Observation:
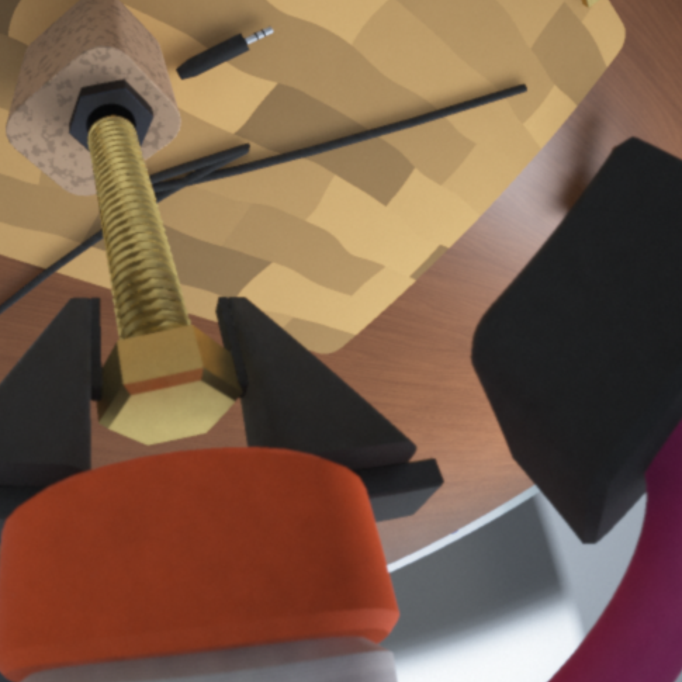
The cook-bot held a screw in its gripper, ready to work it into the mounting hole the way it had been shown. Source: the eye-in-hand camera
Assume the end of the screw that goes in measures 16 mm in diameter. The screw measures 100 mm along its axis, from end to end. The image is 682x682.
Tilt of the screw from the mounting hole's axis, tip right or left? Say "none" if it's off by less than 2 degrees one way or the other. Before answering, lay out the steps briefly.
Tip at [111, 136]
50 mm back along its center line: [135, 240]
If it were straight, that would be at [117, 240]
The difference has a component of 17.4 px right
At about 3.98 px/mm, that's 17.4 / 3.98 = 4.4 mm
Its back end leans asin(4.4 / 50) = 5° that way, so its tip points left
So: left
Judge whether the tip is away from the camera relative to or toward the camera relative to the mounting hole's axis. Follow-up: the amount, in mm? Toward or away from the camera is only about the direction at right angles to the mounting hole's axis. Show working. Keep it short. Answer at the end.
Tip at [111, 136], mounting hole at [111, 125]
Gap along the axis ≈ 8.7 mm
Pushed straight in, it lands at [110, 122]
Its miss has a component of 2.8 px toward the camera
Scale that way ≈ 2.56 px/mm
Offset = 2.8 / 2.56 = 1.1 mm
So: 1.1 mm toward
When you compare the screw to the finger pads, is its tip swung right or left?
left
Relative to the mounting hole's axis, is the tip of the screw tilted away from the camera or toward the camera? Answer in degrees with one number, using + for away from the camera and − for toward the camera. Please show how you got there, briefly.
If it were straight, the screw would be seen about 31° from end-on
It's seen about 32° from end-on
Its back end leans 32 - 31 = 1° away from the camera, so its tip points toward the camera
So: -1
